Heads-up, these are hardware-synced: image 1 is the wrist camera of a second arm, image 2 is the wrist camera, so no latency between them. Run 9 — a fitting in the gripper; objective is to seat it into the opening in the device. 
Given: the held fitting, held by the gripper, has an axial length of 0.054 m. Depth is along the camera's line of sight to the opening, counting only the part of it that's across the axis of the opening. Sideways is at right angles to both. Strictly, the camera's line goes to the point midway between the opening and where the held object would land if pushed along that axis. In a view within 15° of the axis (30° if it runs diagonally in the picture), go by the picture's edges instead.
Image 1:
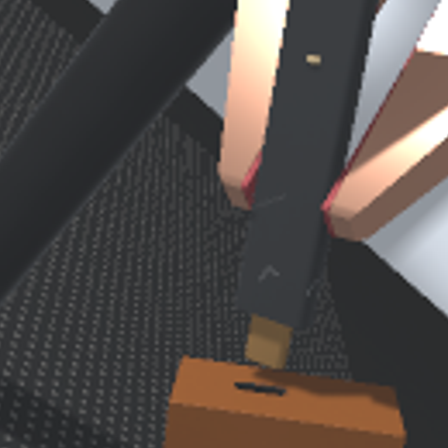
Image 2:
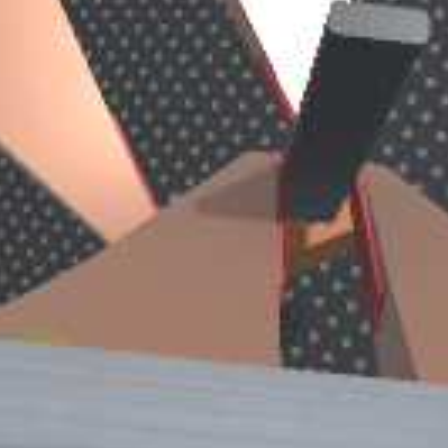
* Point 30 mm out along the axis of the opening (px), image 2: (327, 119)
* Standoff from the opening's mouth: 1.9 mm
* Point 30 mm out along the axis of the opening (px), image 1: (311, 71)
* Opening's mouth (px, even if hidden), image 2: (289, 207)
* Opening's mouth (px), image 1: (260, 388)
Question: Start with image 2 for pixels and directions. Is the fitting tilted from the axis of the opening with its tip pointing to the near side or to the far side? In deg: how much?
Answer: Far side, 1.1 degrees
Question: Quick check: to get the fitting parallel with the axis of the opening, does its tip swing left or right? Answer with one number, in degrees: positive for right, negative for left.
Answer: -1.1
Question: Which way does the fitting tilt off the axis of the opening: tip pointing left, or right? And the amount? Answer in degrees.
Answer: Right, 1.1 degrees
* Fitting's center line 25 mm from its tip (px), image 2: (325, 153)
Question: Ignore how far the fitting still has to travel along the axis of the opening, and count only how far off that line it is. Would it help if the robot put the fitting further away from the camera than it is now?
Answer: Yes
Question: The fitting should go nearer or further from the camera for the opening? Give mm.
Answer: Further, 1.7 mm.
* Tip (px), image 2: (298, 219)
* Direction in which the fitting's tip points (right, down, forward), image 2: [-0.08, 0.35, 0.93]
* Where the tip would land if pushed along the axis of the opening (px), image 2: (296, 224)
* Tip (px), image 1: (264, 362)
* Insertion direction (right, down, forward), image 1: [-0.13, 0.89, 0.45]
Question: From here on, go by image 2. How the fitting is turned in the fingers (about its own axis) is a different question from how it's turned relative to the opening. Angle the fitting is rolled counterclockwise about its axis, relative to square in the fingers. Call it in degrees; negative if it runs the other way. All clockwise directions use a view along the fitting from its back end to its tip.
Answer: 0.0
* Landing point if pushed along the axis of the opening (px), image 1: (261, 379)
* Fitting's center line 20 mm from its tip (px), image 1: (302, 163)
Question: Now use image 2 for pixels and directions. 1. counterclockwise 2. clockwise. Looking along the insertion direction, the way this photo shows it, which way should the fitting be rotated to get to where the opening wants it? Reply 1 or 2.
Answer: 1
